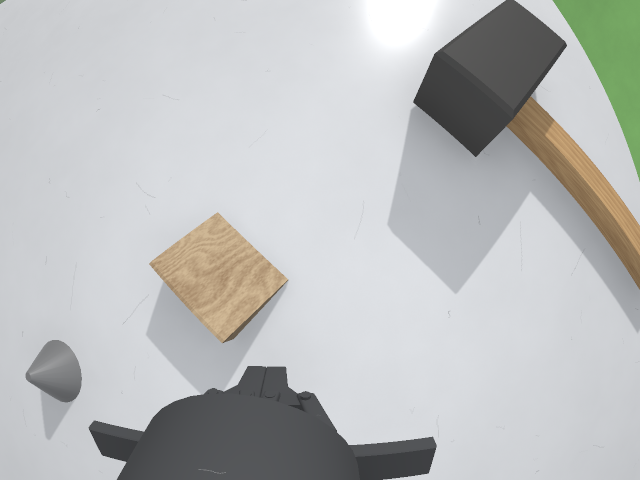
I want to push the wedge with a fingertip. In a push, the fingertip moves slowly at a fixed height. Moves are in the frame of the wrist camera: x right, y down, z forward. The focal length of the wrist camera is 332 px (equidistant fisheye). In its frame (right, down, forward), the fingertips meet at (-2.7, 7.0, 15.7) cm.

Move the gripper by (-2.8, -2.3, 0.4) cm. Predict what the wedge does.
It slides, and turns clockwise by about 20° (seen from above).

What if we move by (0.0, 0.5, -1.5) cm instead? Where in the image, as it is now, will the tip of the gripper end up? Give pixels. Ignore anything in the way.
(263, 398)
